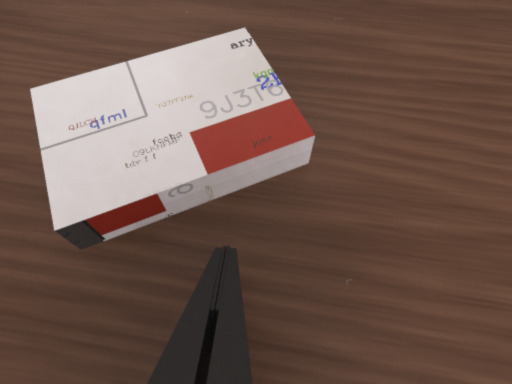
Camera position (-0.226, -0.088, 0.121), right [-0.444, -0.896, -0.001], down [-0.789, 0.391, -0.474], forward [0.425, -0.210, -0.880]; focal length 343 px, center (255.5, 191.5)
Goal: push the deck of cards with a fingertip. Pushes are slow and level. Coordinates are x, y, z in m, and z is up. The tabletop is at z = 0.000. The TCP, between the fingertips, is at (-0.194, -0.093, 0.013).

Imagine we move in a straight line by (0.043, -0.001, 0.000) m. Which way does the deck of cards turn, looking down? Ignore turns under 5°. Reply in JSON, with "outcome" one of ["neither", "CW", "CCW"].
{"outcome": "neither"}

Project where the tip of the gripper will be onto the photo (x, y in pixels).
(181, 161)
